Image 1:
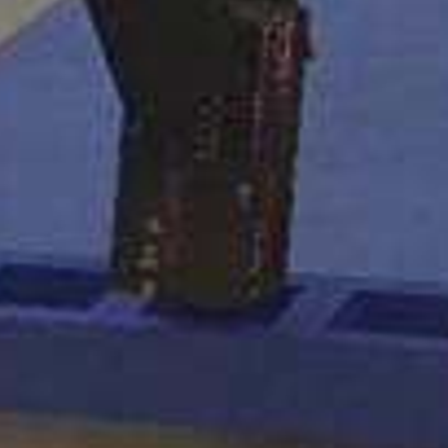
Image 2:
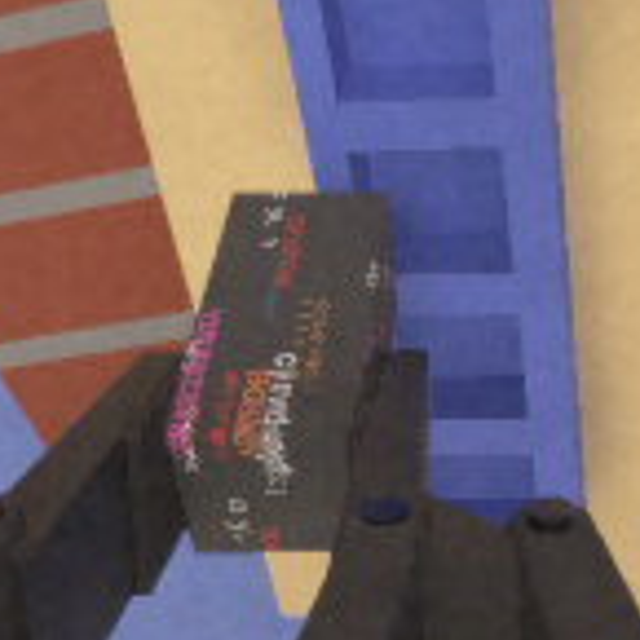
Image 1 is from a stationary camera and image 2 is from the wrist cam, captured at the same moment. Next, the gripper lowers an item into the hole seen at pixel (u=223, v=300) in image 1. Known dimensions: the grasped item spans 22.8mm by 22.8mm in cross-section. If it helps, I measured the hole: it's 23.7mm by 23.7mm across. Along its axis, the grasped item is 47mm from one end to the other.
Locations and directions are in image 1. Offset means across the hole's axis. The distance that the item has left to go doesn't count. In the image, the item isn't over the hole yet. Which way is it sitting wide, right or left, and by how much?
Left, 4.2 mm
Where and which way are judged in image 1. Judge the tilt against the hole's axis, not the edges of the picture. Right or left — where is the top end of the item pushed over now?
It is pushed over to the right.
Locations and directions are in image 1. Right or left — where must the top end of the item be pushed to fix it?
It must be pushed to the left.
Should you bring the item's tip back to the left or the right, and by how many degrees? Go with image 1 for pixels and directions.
The right, 5°
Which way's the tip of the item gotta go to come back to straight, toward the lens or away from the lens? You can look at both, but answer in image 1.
Away
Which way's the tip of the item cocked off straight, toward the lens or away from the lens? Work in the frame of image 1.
Toward
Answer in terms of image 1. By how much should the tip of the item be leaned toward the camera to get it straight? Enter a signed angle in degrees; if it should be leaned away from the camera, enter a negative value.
-3°
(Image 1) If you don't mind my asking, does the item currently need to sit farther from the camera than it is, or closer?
farther
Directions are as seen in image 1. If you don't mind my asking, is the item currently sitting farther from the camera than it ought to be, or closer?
closer
